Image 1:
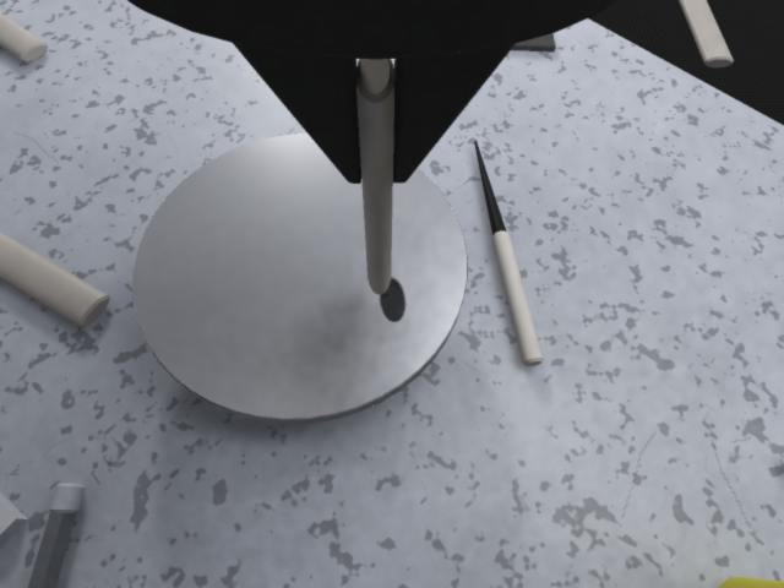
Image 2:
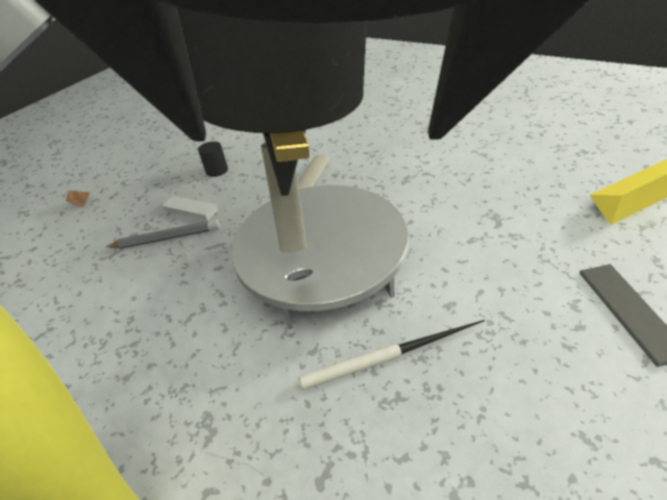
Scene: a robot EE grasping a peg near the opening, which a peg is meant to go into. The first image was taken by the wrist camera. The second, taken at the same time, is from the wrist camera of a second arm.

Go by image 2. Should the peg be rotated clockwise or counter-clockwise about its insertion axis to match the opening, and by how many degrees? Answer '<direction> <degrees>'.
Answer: counter-clockwise 5
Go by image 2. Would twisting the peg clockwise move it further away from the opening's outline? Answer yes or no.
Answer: Yes
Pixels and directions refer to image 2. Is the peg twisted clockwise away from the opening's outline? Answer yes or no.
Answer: Yes
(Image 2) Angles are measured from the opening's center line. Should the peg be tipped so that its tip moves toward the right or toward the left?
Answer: Its tip should move toward the right.
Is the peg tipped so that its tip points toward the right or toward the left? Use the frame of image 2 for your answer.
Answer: Its tip points toward the left.
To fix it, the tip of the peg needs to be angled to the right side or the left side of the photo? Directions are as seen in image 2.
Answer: It needs to be angled to the right side.
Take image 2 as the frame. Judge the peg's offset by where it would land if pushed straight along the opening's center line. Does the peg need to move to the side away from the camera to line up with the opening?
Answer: No
